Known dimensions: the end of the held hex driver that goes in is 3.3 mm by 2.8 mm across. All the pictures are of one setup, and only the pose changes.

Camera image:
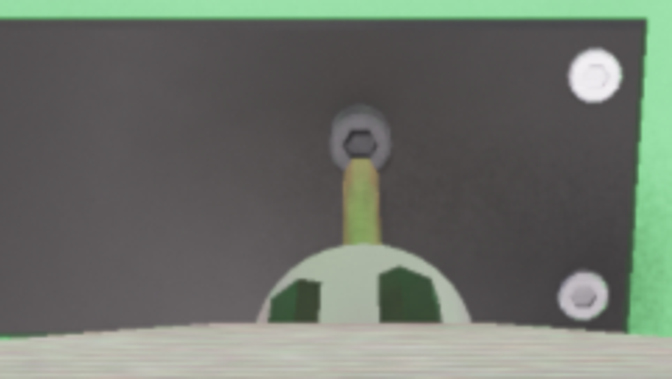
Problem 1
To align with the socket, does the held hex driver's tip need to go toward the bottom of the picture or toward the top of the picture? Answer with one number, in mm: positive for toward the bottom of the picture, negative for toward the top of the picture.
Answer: 0.0
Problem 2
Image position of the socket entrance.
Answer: (360, 145)
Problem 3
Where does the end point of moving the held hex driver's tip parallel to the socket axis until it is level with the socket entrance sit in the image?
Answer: (360, 145)
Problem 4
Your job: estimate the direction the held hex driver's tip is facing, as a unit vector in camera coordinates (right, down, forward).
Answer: [0.00, -0.39, 0.92]

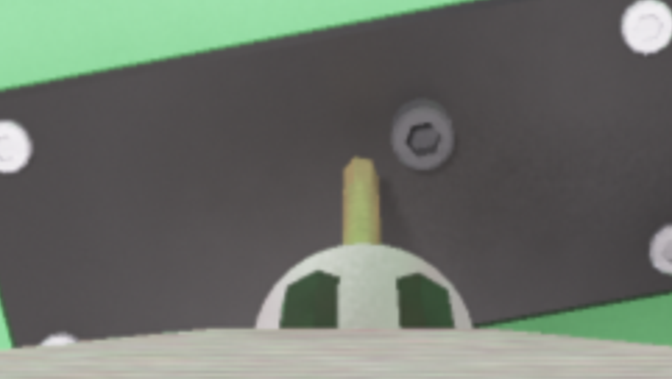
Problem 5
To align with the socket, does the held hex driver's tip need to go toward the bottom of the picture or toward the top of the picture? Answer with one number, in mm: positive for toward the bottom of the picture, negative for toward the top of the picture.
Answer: -1.1
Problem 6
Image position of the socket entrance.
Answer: (423, 139)
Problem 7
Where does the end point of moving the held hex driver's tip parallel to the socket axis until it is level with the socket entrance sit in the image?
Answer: (360, 150)
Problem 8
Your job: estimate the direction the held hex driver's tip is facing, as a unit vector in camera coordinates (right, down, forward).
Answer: [0.00, -0.39, 0.92]

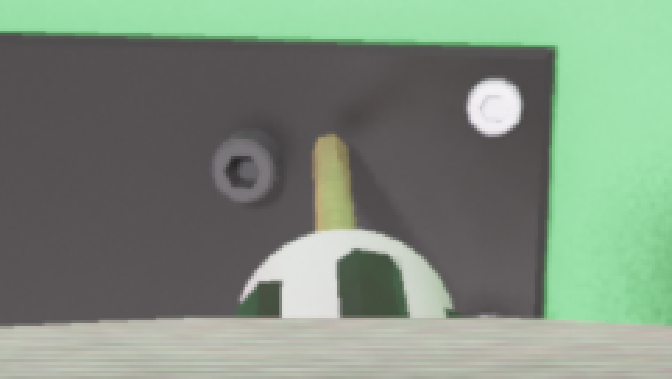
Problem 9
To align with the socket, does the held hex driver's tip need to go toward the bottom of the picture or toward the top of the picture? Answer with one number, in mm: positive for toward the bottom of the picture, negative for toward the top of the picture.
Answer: 2.9
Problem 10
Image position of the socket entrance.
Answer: (242, 172)
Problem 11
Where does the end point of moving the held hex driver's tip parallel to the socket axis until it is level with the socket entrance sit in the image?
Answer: (332, 146)
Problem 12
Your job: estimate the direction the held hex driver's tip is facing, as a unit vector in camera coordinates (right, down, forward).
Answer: [-0.03, -0.41, 0.91]

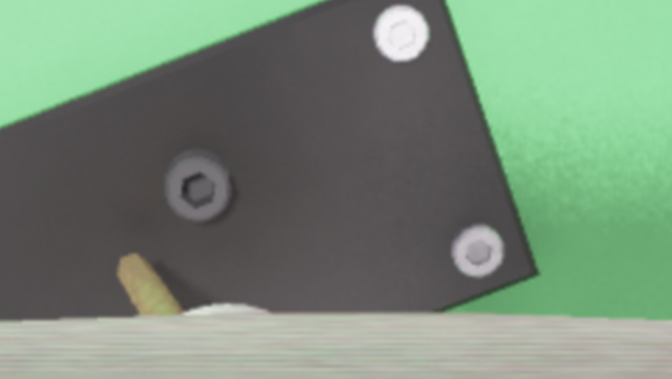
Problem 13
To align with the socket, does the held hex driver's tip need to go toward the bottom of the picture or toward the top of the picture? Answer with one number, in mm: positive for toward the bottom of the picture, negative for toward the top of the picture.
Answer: -6.4
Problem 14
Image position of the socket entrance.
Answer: (197, 190)
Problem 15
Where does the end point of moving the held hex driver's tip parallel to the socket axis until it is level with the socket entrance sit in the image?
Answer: (134, 255)
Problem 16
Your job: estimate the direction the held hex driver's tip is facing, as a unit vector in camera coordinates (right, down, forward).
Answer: [-0.24, -0.30, 0.92]

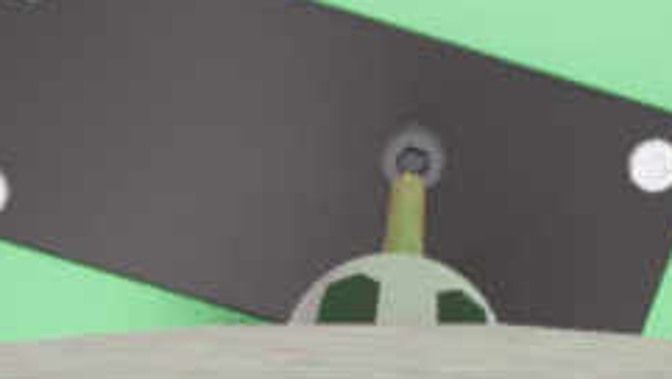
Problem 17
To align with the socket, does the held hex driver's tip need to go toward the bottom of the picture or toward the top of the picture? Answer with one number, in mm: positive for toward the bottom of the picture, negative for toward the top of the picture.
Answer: 0.0
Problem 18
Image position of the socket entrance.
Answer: (413, 163)
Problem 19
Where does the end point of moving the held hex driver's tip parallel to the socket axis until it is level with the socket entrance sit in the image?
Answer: (411, 162)
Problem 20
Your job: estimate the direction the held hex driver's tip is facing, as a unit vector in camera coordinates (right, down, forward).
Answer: [0.05, -0.38, 0.92]

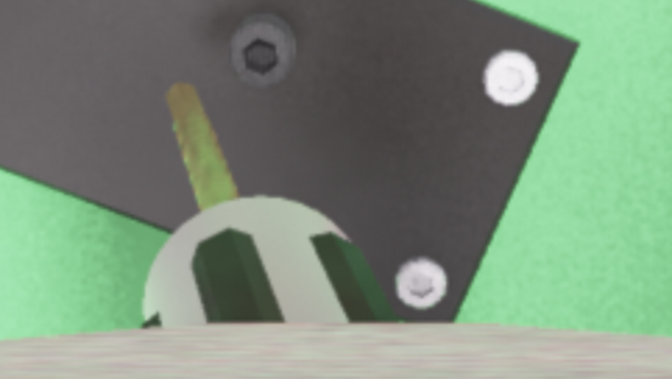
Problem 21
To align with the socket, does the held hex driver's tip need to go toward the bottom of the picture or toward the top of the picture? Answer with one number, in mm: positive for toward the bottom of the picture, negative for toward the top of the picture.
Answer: -1.6
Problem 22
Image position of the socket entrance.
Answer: (260, 56)
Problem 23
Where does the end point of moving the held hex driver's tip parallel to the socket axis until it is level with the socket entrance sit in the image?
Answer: (192, 72)
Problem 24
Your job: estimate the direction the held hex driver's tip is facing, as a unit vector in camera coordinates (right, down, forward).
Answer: [-0.18, -0.46, 0.87]

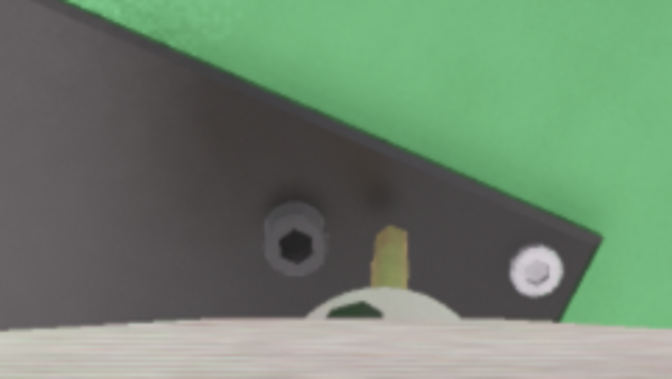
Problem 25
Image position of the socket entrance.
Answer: (296, 246)
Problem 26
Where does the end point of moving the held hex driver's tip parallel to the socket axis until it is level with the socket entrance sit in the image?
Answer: (390, 234)
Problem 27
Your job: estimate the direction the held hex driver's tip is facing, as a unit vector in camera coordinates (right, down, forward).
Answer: [0.03, -0.33, 0.94]
